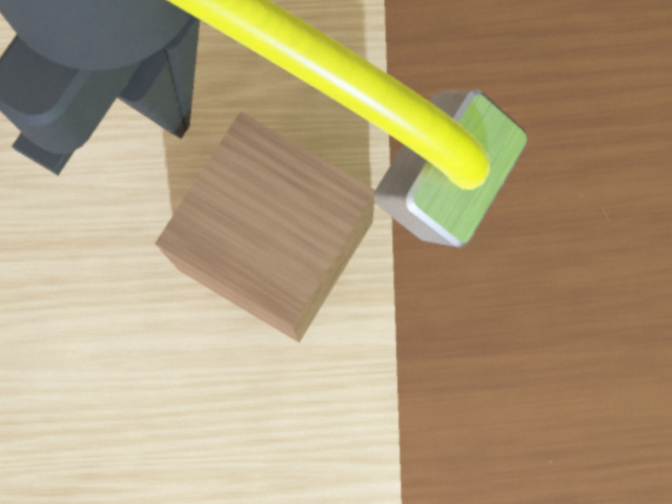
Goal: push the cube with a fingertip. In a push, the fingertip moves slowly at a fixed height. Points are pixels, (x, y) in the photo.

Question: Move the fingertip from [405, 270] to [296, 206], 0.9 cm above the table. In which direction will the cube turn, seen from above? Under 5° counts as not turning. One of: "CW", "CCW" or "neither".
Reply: CCW
